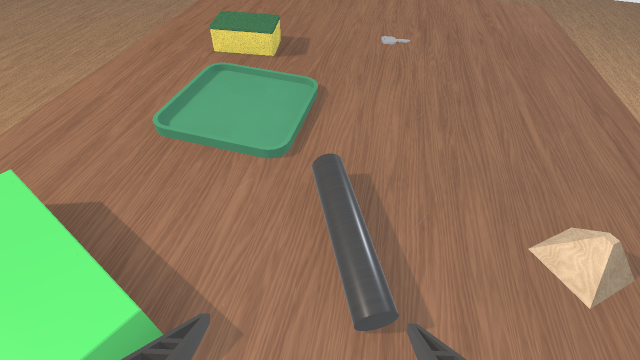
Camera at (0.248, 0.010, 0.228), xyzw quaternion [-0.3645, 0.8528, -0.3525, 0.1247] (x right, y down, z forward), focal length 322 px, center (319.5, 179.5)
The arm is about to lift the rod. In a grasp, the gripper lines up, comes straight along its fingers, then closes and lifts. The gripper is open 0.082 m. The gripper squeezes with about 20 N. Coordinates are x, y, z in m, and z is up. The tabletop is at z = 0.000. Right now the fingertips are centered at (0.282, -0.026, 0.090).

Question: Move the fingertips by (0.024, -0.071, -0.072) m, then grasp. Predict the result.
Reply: It's held firmly, and lifts cleanly.

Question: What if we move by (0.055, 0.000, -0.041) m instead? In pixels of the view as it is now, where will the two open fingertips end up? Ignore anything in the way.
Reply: (173, 276) and (313, 283)

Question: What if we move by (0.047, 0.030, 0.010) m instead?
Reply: (79, 278) and (278, 287)
